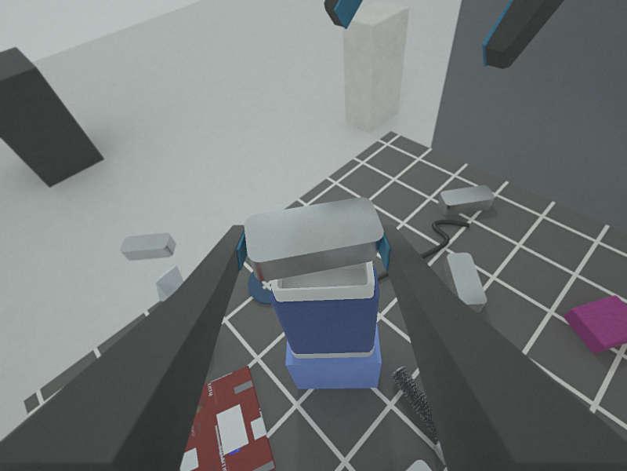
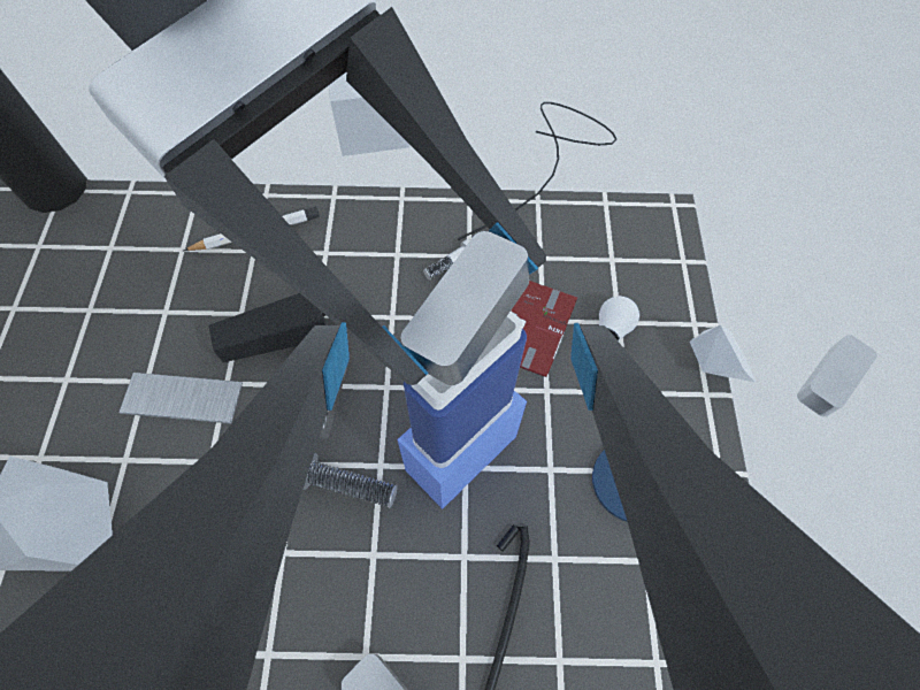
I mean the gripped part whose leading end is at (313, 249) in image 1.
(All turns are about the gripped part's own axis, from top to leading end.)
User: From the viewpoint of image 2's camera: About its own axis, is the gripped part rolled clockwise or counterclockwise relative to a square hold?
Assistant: counterclockwise
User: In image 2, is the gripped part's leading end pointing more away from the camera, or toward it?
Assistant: away
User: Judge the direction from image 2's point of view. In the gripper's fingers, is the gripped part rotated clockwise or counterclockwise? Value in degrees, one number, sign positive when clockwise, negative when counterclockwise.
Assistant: -12
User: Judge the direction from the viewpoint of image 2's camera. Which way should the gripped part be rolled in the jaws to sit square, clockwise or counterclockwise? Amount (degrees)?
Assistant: clockwise, 12 deg
